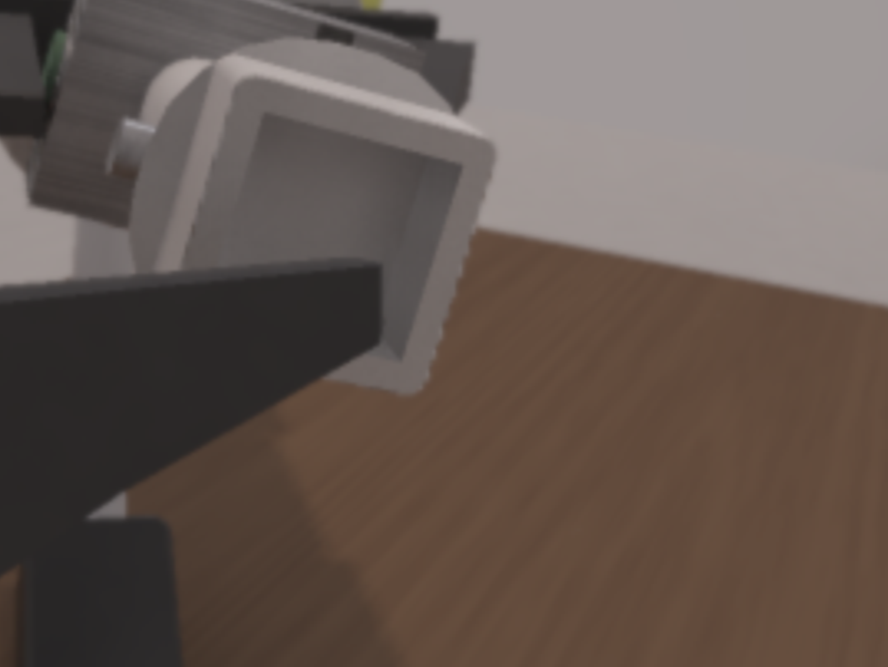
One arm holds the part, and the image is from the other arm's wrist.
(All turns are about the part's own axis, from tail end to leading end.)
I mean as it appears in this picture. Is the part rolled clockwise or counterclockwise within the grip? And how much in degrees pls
Clockwise, 12.5 degrees

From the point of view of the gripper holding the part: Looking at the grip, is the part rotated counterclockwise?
Yes

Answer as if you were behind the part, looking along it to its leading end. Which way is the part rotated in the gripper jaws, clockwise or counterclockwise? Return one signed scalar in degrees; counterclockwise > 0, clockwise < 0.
12.5

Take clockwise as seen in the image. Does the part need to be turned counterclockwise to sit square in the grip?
Yes
